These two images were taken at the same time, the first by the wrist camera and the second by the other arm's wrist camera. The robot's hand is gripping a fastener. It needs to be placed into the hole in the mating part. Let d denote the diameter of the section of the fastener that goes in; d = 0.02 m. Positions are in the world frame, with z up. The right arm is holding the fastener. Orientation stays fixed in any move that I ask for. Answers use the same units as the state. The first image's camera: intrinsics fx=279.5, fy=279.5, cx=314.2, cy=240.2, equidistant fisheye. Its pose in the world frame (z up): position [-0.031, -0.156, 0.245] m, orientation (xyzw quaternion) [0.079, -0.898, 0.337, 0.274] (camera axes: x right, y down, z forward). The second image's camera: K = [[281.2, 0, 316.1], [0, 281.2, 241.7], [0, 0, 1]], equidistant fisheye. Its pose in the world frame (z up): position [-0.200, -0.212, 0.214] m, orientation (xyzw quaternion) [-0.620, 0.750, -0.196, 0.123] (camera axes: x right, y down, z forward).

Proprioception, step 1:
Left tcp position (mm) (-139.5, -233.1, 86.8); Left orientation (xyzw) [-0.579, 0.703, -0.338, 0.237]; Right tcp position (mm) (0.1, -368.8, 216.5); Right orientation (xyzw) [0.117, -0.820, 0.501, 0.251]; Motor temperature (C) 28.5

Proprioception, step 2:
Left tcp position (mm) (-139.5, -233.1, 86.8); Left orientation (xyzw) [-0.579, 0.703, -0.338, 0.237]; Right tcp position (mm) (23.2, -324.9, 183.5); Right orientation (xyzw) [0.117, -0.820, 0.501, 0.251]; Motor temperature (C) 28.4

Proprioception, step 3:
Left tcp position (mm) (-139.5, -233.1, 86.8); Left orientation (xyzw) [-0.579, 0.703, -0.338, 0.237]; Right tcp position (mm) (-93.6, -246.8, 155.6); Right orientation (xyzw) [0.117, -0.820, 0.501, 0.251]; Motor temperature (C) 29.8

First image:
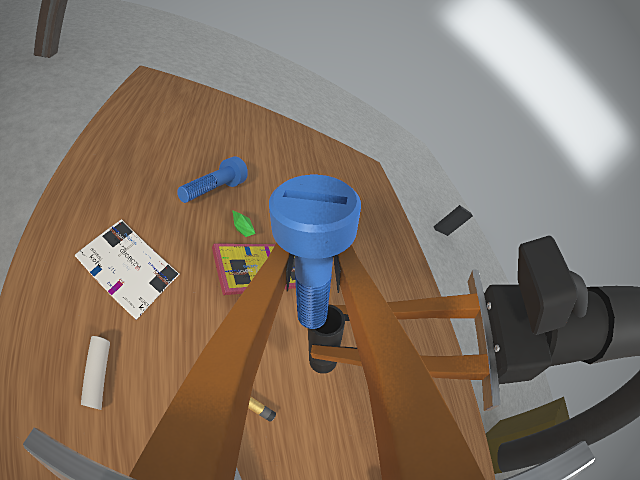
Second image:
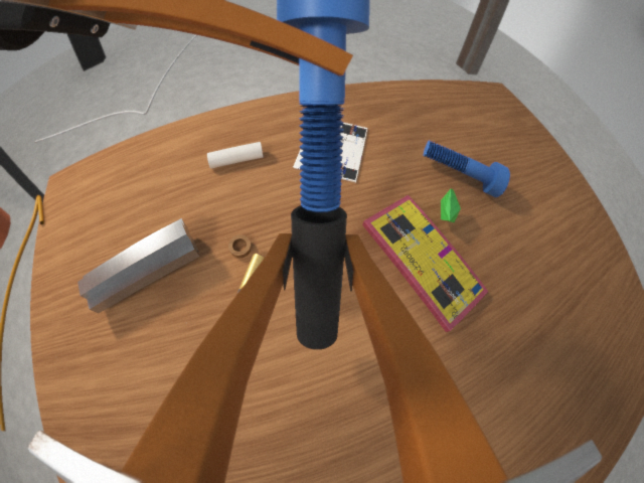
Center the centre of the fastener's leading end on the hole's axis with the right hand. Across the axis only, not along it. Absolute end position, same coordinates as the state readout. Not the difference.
(-101.3, -244.1, 160.8)
